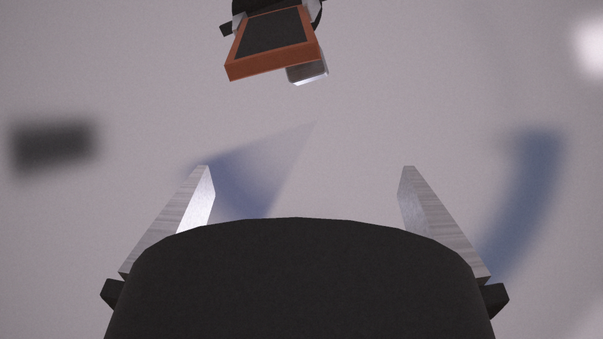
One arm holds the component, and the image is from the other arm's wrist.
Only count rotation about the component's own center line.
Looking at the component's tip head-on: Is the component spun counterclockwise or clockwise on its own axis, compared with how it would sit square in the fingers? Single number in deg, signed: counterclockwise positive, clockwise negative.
-7

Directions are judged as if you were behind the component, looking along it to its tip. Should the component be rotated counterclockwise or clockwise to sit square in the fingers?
Clockwise

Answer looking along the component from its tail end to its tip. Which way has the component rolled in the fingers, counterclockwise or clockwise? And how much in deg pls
Counterclockwise, 7°
